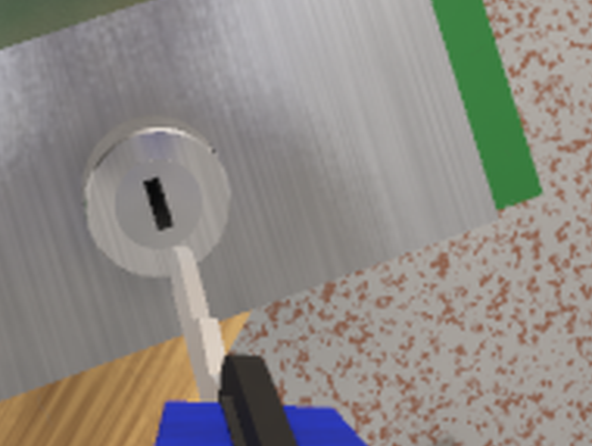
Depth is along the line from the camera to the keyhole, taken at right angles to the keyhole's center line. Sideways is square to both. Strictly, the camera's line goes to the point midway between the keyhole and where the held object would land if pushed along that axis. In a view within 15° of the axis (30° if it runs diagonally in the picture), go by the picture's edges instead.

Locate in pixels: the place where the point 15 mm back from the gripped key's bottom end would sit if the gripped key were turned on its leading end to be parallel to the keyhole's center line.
[203, 319]
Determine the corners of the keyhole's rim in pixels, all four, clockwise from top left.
[143, 181], [158, 176], [174, 225], [158, 231]
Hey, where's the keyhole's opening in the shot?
[158, 203]
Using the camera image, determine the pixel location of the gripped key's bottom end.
[178, 254]
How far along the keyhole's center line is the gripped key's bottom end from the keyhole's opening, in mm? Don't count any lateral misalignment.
7.2 mm
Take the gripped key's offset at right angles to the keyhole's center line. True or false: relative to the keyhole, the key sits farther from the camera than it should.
True
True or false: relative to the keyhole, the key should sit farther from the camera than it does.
False
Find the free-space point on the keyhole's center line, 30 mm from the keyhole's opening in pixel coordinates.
[205, 329]
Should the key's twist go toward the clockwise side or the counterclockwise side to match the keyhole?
counterclockwise
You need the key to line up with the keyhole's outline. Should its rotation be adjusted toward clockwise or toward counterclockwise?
It should be adjusted toward counterclockwise.
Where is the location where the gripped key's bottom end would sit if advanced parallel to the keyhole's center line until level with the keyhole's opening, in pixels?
[169, 228]
